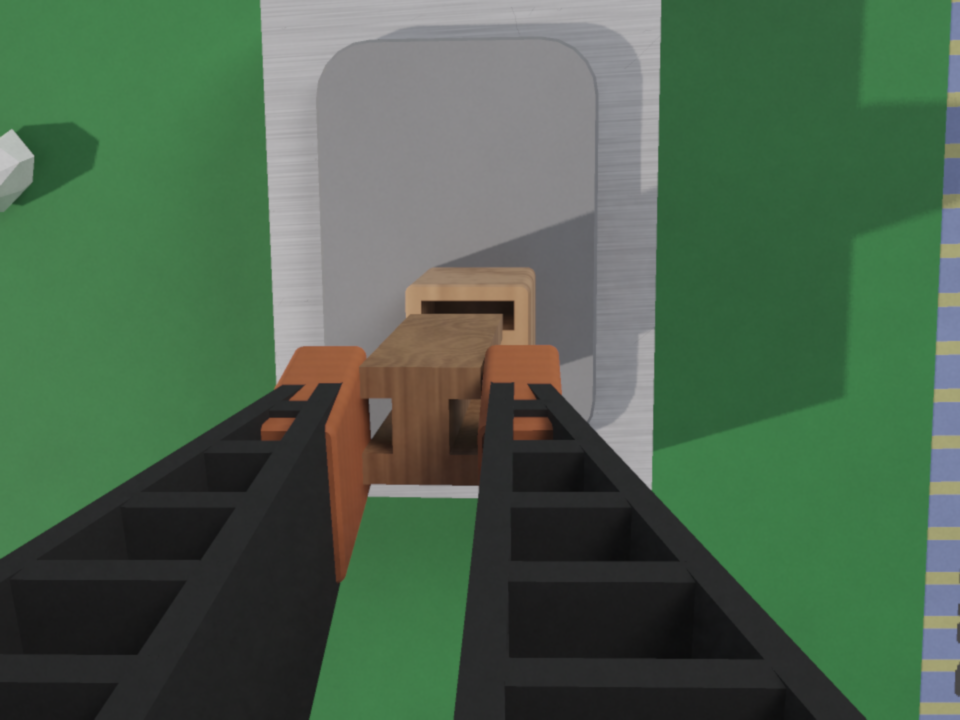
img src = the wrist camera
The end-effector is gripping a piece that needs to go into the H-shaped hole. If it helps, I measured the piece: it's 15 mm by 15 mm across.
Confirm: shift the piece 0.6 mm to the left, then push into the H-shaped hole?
Not yet. That move goes the wrong way. Move the piece 0.6 mm to the right. Then slide it straight in.
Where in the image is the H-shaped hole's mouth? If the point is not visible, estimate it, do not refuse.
[467, 346]
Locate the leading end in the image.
[456, 359]
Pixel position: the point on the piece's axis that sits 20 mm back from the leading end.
[443, 385]
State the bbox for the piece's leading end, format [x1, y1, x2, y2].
[410, 314, 502, 405]
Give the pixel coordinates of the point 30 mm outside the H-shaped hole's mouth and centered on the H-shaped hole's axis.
[450, 381]
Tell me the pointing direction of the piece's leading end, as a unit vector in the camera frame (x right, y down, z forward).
[0.08, -0.18, 0.98]
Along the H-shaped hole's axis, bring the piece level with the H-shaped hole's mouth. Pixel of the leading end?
[464, 344]
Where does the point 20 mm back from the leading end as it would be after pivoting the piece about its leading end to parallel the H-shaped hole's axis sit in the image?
[443, 385]
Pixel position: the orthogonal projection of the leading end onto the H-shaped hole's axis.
[460, 361]
